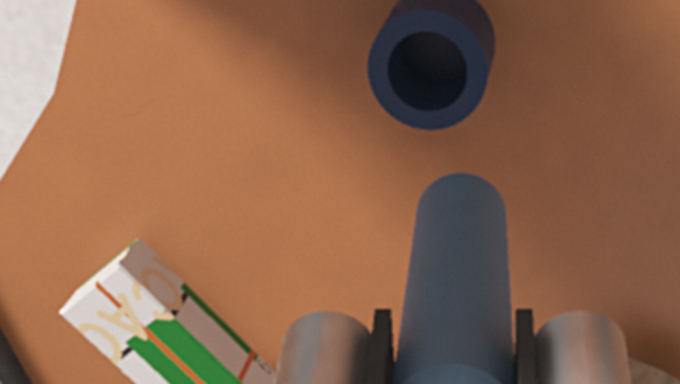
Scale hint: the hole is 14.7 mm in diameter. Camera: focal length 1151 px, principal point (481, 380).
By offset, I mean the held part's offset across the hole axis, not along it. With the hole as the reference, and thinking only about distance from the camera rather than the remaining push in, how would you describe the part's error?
Further from the camera than the target

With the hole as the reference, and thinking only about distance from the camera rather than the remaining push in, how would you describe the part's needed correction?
Closer to the camera

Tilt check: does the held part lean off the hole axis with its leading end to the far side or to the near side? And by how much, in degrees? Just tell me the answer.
Far side, 5°

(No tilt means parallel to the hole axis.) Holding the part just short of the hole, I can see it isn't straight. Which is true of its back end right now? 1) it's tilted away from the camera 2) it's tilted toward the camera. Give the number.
2

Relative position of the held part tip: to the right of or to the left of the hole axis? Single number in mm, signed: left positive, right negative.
-13

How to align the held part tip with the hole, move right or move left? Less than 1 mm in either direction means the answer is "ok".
Left

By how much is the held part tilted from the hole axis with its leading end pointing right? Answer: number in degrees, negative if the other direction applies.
-4

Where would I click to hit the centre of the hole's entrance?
(427, 72)

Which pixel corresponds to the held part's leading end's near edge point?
(471, 181)

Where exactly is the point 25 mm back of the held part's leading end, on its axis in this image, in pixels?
(458, 276)

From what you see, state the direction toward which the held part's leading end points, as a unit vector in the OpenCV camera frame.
[0.00, -0.48, 0.88]

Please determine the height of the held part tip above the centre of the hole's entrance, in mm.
38 mm

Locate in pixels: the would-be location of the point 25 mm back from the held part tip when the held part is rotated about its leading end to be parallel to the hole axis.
(443, 286)

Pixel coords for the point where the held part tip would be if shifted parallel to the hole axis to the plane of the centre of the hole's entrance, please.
(482, 127)
